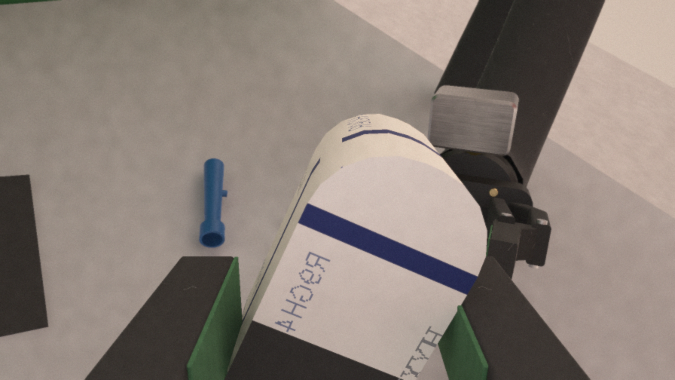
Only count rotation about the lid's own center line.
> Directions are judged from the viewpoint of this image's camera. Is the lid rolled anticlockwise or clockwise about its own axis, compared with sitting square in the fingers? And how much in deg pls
Clockwise, 25°
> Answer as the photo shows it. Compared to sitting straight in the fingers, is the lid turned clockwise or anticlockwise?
Clockwise
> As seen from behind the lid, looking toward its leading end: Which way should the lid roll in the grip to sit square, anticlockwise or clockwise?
Anticlockwise
